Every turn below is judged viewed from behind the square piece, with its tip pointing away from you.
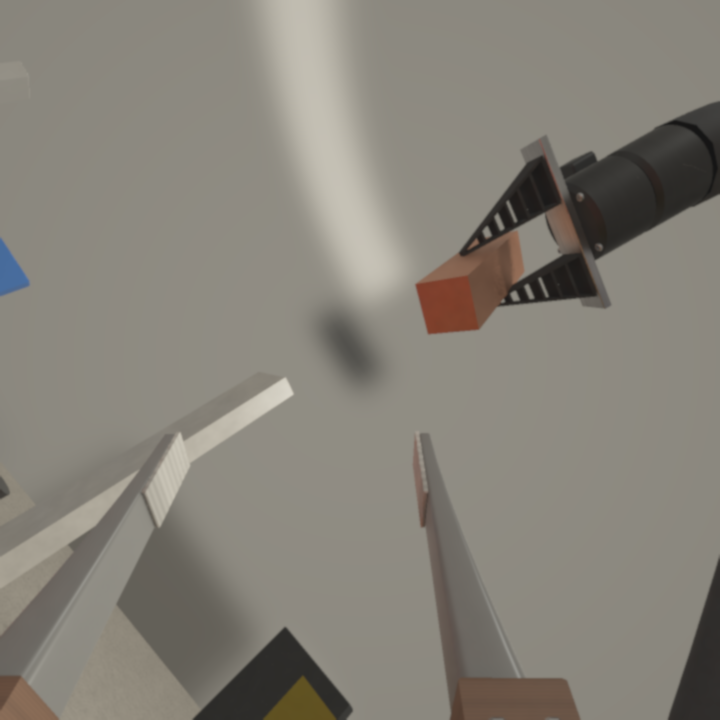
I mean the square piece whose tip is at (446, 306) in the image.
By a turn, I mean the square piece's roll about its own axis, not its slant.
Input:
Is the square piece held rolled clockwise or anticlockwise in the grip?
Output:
anticlockwise
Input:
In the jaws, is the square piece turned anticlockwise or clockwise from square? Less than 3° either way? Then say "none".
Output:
anticlockwise
